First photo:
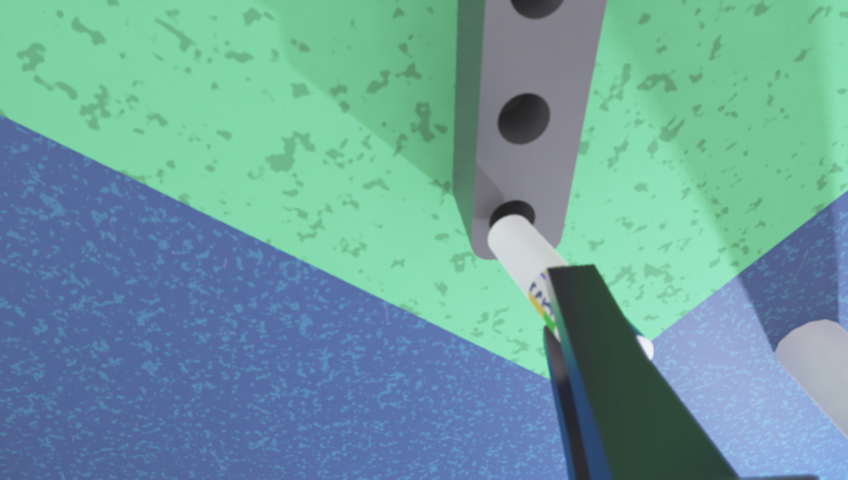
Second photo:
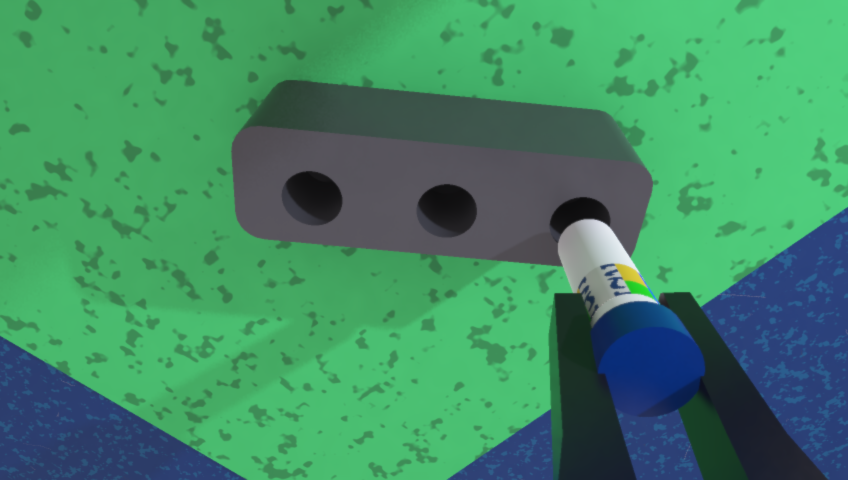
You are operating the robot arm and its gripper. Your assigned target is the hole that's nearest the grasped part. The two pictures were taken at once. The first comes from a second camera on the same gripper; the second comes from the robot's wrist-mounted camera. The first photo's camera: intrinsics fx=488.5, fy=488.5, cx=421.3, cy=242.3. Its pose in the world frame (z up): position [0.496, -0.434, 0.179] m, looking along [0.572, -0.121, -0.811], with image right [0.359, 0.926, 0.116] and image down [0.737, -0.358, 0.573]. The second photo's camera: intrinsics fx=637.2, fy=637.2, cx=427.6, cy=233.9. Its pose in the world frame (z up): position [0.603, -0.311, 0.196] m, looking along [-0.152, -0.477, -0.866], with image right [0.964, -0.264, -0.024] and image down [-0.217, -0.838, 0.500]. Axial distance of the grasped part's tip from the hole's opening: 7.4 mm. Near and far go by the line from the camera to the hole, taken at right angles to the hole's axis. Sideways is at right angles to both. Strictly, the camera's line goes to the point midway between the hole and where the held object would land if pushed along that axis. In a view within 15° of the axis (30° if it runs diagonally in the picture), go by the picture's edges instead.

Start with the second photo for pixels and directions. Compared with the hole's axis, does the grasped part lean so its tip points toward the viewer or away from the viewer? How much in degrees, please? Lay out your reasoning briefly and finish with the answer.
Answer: If it were straight, the grasped part would be seen about 33° from end-on
It's seen about 24° from end-on
Its tail end leans 33 - 24 = 9° toward the viewer, so its tip points away from the viewer
Answer: away, 9°
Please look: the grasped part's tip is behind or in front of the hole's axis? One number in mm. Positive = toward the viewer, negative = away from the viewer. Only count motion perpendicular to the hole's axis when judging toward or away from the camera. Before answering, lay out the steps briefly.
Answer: The second photo: tip at (586, 245), hole at (579, 224)
The first photo: tip at (508, 234), hole at (512, 220)
Let g be the gap along the axis, d the offset away from the second photo's camera, and s the offset to the right in the second photo
s ≈ -0.4 mm
In the second photo it looks 7.2 mm out along the axis: 0.52 g + 0.86 d = 7.2
In the first photo it looks -3.9 mm across the axis (right is positive): -1.0 d + 0.04 s = -3.9
Solving: g = 7.4 mm, d = 3.9 mm
Answer: -3.9
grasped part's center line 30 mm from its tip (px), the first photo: (543, 276)
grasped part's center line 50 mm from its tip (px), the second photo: (623, 318)
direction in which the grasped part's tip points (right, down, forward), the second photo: [0.05, -0.35, 0.94]
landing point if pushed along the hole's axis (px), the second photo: (582, 233)
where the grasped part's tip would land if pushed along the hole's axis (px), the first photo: (503, 224)
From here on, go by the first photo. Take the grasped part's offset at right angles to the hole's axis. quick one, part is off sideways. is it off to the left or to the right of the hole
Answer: to the left
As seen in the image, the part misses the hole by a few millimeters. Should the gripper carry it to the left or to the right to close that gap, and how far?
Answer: To the right, 3.9 mm
